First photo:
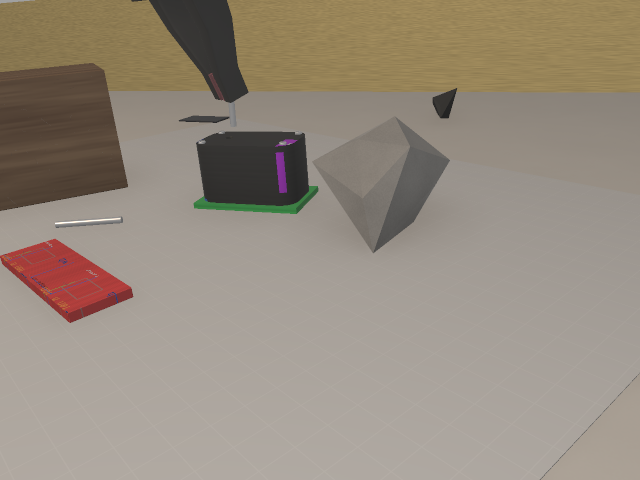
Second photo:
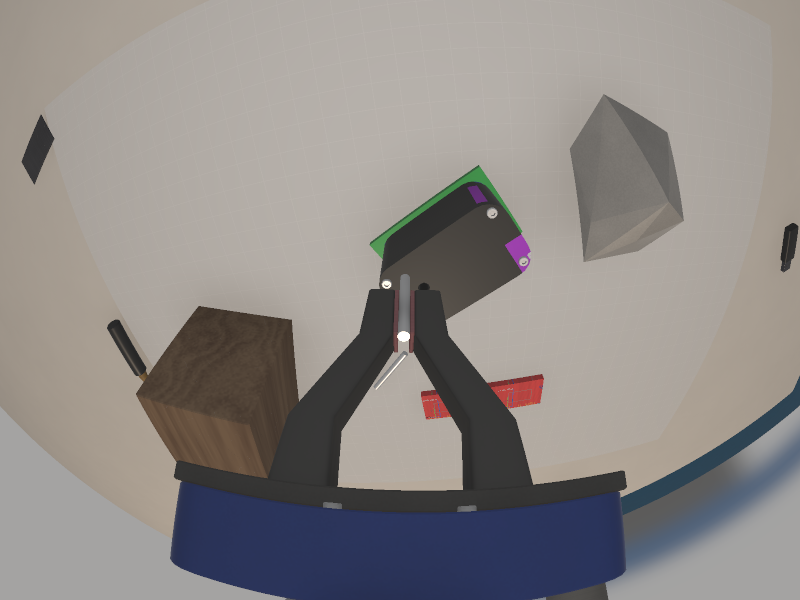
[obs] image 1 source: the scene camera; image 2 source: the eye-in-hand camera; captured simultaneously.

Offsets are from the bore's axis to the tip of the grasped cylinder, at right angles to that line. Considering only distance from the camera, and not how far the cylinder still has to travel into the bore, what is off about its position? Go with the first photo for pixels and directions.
It is too far from the camera
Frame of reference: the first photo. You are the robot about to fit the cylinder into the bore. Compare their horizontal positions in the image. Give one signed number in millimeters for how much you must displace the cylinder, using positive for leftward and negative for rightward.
+3.5 mm
